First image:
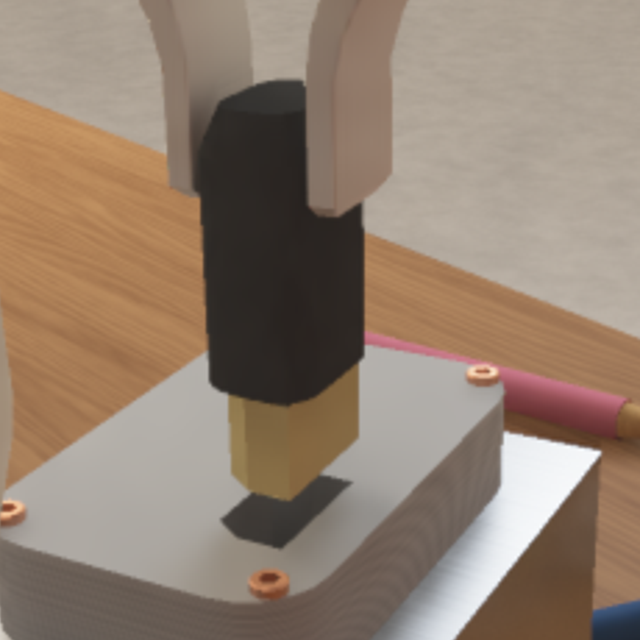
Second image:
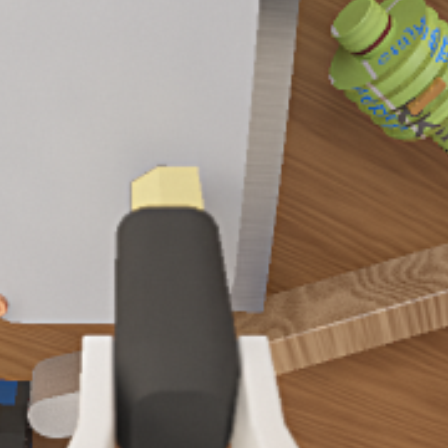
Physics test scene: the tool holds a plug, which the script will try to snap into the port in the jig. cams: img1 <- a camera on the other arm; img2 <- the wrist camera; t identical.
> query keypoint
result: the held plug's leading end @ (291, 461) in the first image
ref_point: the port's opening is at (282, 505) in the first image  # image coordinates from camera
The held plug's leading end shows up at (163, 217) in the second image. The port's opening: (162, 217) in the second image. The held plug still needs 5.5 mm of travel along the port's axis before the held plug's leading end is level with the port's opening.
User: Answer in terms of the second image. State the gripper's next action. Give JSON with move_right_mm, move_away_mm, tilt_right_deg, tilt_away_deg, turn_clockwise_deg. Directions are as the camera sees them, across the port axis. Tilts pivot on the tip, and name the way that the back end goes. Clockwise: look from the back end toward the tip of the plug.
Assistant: {"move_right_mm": -0.1, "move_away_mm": 3.3, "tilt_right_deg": 0, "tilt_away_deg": 0, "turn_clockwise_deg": 0}
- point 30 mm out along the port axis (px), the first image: (276, 311)
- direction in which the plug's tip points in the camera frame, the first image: [0.04, 0.92, 0.39]
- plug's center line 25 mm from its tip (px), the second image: (169, 302)
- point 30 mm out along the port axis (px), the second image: (169, 317)
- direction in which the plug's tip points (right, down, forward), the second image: [0.00, -0.68, 0.73]
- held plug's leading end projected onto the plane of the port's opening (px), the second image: (162, 202)
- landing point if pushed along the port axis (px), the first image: (292, 495)

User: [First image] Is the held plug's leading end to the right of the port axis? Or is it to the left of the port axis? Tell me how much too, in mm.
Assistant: 1 mm right

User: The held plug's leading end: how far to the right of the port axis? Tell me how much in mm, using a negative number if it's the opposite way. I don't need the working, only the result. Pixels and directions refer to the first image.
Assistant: 1
